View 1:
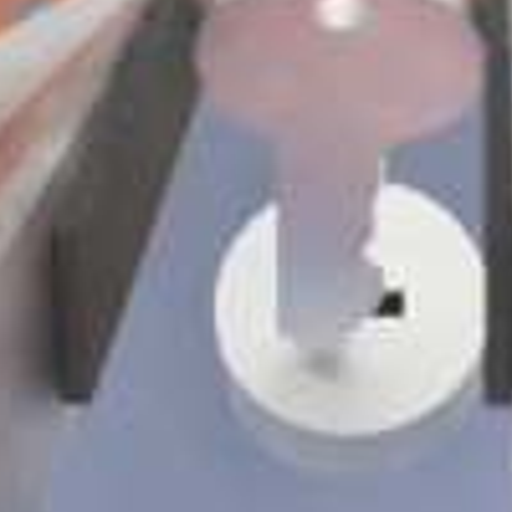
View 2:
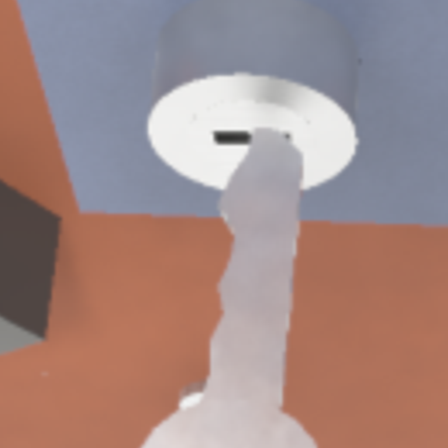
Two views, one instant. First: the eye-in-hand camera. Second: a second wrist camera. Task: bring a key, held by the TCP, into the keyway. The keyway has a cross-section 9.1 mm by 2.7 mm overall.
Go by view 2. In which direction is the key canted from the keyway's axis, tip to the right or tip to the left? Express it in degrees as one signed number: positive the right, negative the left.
1.8
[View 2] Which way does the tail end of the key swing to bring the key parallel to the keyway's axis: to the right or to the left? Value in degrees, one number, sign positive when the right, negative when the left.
1.8
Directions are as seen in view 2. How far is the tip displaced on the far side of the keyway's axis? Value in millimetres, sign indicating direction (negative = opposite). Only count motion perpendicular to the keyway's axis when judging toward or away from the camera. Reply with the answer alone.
-4.5
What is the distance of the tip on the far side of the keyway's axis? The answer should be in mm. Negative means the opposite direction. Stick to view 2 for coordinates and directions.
-4.5
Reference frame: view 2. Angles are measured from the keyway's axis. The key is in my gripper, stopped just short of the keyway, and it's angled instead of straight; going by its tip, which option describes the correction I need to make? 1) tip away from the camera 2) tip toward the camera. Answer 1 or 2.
1
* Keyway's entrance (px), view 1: [352, 301]
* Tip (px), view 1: [328, 338]
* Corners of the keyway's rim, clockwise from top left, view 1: [301, 286], [404, 288], [404, 317], [299, 315]
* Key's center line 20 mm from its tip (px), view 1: [333, 212]
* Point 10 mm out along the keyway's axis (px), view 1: [350, 253]
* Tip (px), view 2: [266, 133]
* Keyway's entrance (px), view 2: [252, 138]
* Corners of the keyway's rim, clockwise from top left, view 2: [212, 130], [291, 133], [292, 146], [213, 143]
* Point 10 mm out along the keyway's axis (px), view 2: [247, 213]
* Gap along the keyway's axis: 2.2 mm
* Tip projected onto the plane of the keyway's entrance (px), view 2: [267, 116]
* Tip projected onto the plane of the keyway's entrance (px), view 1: [328, 348]
